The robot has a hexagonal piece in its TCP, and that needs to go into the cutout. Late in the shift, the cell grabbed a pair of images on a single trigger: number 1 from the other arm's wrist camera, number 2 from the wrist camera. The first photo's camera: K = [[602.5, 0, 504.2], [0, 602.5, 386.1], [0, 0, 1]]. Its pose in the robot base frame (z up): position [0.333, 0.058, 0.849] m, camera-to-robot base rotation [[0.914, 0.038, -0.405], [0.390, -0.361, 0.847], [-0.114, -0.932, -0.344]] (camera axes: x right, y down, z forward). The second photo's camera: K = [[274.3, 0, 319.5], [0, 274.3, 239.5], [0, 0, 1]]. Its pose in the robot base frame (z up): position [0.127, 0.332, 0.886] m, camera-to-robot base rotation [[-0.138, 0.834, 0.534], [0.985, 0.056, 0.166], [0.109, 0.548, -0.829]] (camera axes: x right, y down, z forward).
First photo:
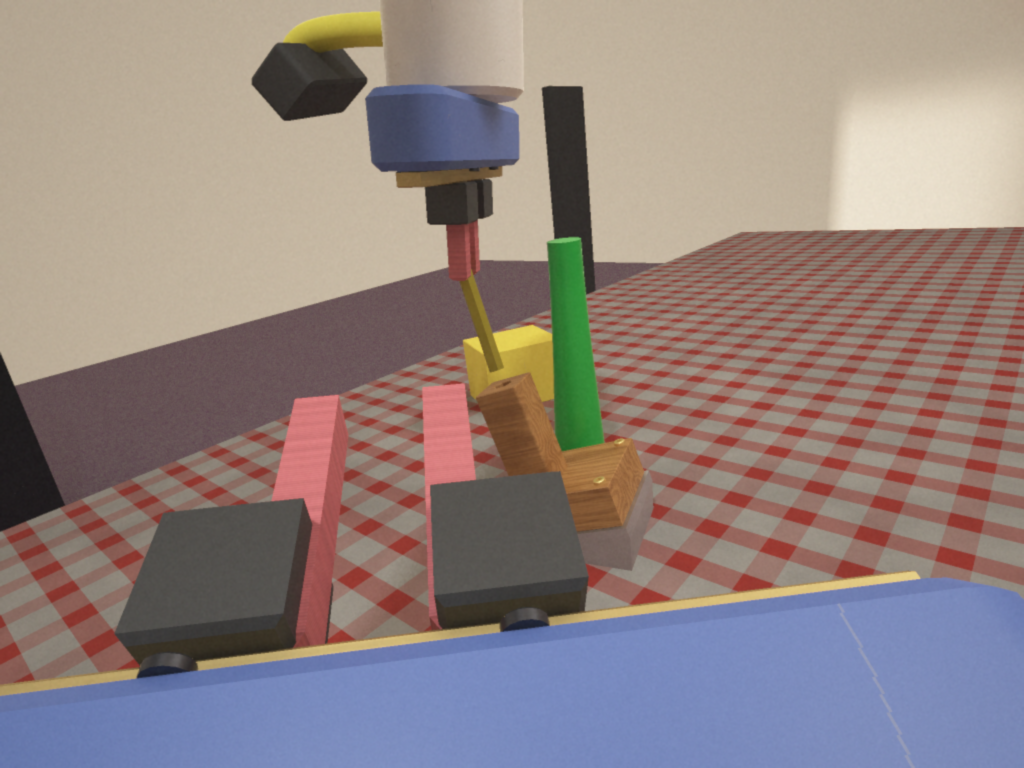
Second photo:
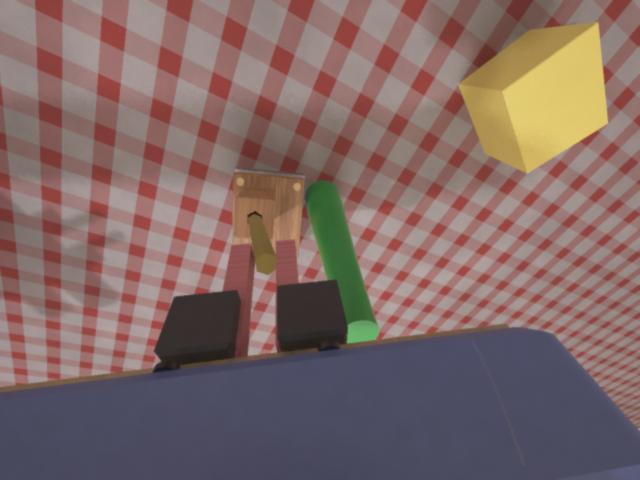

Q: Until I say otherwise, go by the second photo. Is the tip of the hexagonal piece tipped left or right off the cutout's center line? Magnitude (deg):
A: 8.0° left
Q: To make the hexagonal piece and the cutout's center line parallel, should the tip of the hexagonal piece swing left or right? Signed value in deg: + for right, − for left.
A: 8.0
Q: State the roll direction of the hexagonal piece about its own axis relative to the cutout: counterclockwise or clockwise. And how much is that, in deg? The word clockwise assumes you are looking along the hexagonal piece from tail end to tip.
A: 9.4° counterclockwise
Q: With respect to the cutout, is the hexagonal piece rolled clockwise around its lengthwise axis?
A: No
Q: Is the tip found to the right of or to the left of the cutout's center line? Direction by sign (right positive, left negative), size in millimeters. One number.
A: 0.7
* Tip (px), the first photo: [496, 370]
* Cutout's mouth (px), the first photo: [502, 384]
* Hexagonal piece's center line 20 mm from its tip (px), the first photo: [484, 333]
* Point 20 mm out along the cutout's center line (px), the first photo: [488, 348]
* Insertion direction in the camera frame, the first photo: [0.37, 0.90, 0.21]
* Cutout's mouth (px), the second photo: [254, 219]
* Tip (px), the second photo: [254, 221]
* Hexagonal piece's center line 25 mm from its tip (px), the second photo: [258, 233]
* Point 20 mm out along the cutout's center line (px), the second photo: [251, 227]
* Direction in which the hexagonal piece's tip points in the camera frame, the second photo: [-0.28, -0.29, 0.92]
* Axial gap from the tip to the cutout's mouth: 7.9 mm
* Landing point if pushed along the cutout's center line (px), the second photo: [255, 218]
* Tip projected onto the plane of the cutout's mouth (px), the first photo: [502, 384]
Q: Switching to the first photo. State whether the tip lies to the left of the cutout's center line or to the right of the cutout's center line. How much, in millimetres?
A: 0.1 mm left
